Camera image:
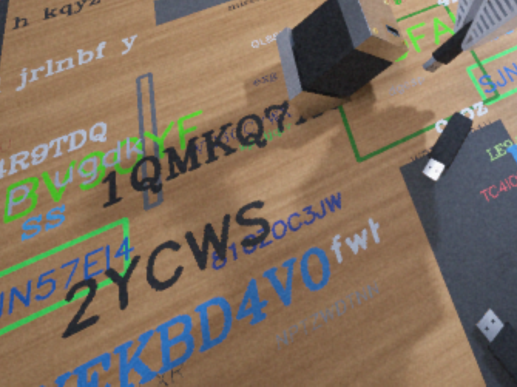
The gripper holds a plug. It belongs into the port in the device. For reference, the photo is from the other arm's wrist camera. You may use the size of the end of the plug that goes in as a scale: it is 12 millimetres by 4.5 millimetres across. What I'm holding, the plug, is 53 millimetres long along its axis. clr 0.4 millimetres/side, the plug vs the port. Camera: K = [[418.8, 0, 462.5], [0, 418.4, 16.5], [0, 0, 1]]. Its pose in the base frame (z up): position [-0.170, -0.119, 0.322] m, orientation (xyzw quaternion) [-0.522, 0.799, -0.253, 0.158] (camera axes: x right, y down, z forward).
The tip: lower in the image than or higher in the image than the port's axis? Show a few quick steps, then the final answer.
Tip at x=427, y=69, port at x=392, y=30
Gap along the axis ≈ 6.7 mm
Pushed straight in, it lands at x=420, y=74
Its miss has a component of 51.5 px down in the image
Scale that way ≈ 1.31 px/mm
Offset = 51.5 / 1.31 = 39.3 mm
Answer: Lower
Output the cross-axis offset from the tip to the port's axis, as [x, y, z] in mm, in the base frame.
[37.3, 7.9, 12.5]
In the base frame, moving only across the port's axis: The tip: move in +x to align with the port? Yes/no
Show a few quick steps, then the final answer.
Move down in the image ≈ -39.3 mm, along [-0.84, -0.29, -0.46]
Move away from the camera ≈ 7.9 mm, along [0.54, -0.45, -0.71]
x: -39.3 × -0.84 + 7.9 × 0.54 = 37.3 mm
Answer: Yes
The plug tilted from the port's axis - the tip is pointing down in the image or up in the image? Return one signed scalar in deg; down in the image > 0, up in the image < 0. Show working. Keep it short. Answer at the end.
Tip at x=427, y=69
30 mm back along its center line: x=457, y=44
If it were straight, that would be at x=458, y=46
The difference has a component of 2.7 px up in the image
At about 1.36 px/mm, that's 2.7 / 1.36 = 2.0 mm
Its tail end leans asin(2.0 / 30) = 4° that way, so its tip points down in the image
Answer: 4
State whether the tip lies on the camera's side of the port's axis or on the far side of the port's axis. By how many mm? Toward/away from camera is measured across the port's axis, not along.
Can't tell exactly from this view: somewhere between 11.0 mm to the camera's side and 2.0 mm to the far side. I'd look again from closer, or from another side.
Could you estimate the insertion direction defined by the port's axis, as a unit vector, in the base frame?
[0.00, 0.84, -0.54]
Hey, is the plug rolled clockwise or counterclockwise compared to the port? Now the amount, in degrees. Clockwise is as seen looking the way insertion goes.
Can't tell exactly from this view: somewhere between 40° clockwise and 5° counterclockwise. A closer look or another angle would help.
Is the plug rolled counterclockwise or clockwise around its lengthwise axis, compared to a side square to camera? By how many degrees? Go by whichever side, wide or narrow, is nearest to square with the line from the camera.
Unclear from this view: probably between 68° clockwise and 23° clockwise. I'd look again from closer, or from another side.
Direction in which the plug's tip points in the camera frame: [-0.74, 0.64, 0.20]
